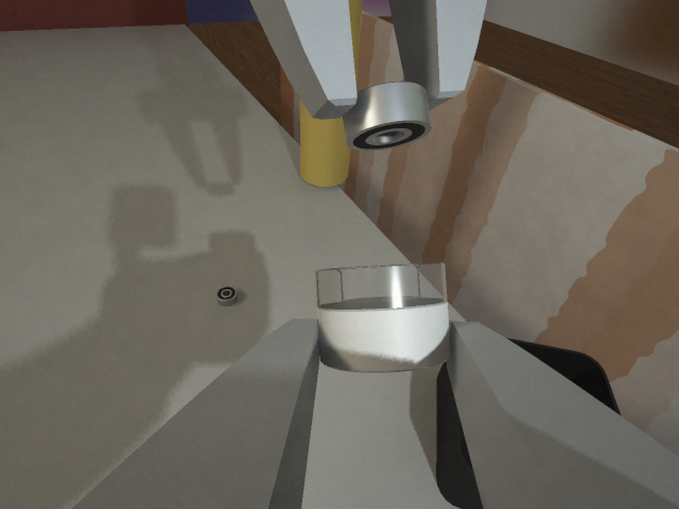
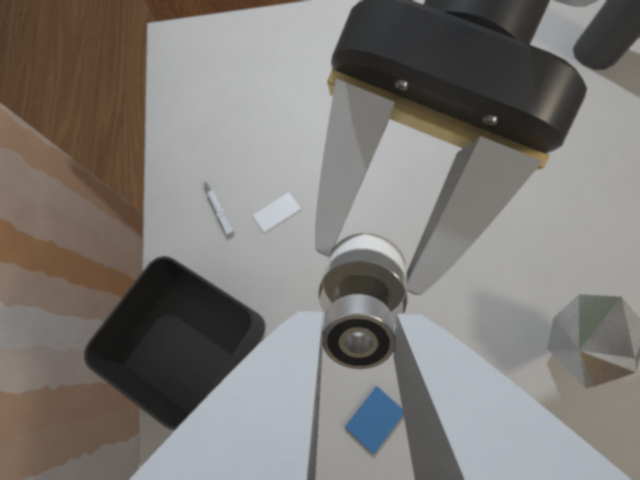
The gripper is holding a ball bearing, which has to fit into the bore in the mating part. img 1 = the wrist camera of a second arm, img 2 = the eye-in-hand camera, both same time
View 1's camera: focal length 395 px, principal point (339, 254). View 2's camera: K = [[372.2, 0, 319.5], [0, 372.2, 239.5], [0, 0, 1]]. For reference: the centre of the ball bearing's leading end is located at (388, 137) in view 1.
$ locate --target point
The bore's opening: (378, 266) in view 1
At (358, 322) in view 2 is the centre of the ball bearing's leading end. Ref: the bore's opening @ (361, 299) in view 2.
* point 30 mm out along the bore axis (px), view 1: (371, 156)
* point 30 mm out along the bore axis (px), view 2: (353, 355)
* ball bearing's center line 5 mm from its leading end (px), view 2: (358, 334)
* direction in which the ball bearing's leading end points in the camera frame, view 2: [0.09, -0.46, 0.88]
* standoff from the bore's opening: 30 mm
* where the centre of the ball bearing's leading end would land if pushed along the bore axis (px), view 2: (365, 269)
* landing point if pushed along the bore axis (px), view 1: (397, 264)

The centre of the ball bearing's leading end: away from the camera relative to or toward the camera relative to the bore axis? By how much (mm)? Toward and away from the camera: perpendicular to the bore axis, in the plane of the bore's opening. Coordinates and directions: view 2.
toward, 14 mm

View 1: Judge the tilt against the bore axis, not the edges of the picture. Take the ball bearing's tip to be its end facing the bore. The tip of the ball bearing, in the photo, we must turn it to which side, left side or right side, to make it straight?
left

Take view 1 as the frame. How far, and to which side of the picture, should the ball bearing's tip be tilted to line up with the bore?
5° to the left
